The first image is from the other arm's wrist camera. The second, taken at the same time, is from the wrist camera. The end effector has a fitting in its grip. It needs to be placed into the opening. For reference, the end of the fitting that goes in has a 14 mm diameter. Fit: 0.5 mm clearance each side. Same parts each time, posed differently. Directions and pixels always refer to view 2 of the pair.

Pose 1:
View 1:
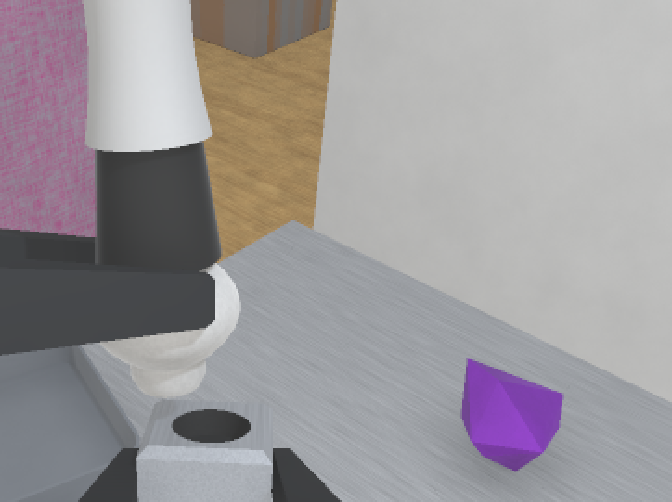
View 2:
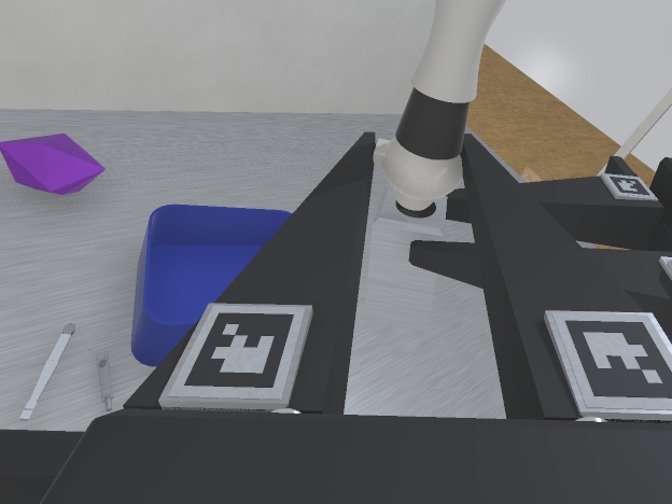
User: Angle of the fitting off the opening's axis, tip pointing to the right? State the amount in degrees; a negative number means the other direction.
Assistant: -6

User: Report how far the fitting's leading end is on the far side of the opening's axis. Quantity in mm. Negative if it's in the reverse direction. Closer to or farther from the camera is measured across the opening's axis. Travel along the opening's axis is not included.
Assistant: -8.0

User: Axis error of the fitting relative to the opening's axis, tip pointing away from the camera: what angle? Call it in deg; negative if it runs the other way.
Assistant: 3

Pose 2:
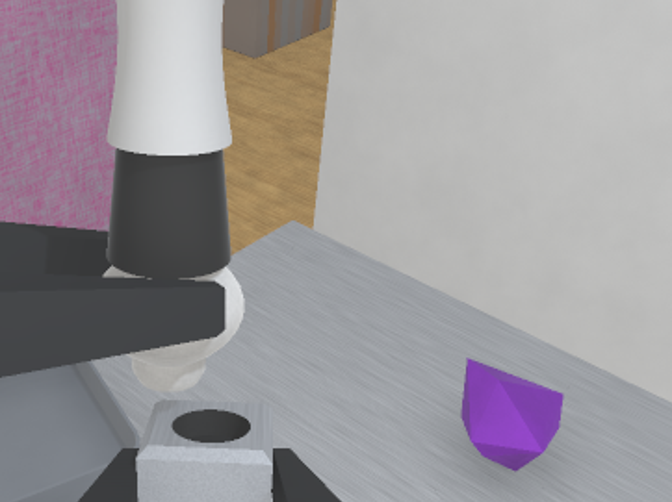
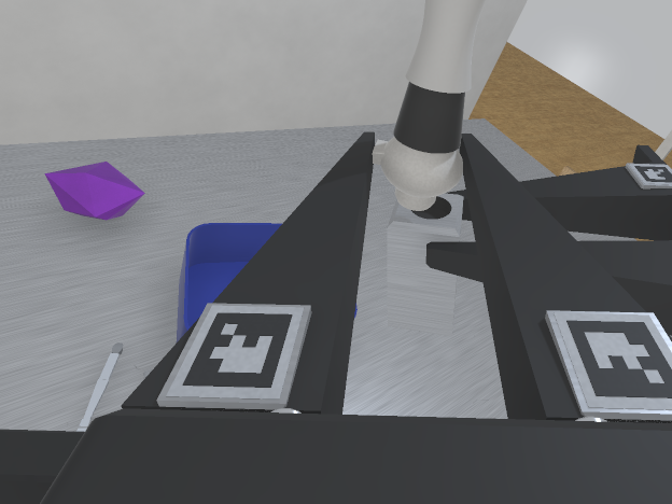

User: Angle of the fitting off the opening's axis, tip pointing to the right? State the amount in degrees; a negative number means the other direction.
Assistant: -8

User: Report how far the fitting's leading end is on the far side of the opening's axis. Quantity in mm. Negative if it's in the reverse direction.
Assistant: -8.1

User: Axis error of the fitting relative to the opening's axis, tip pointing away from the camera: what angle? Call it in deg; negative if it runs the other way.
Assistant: -1
